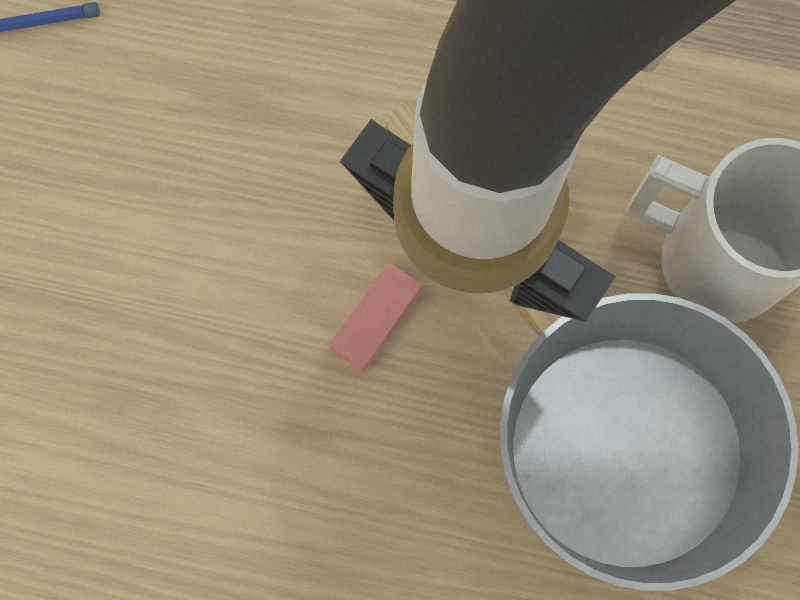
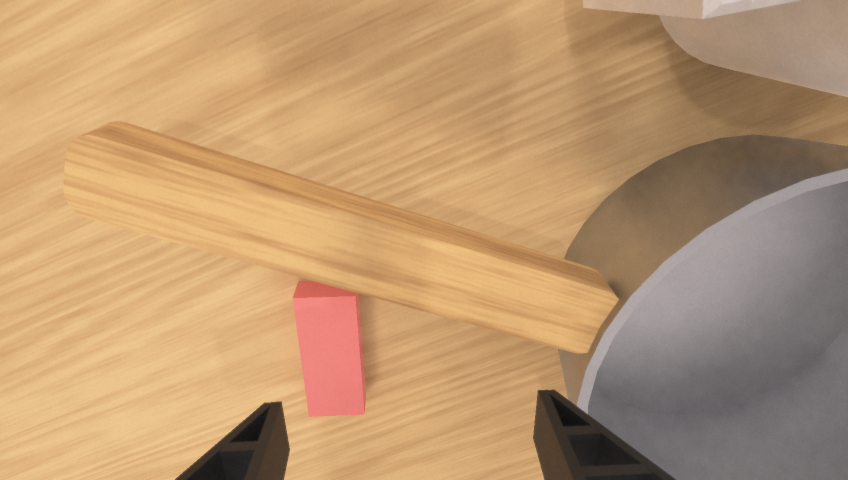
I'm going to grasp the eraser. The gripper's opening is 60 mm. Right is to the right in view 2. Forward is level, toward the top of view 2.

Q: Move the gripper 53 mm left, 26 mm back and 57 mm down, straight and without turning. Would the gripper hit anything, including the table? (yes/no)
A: no

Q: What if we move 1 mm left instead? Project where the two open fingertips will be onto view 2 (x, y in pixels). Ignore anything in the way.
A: [282, 426] and [531, 414]

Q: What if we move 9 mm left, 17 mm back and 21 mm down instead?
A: [275, 417] and [482, 408]
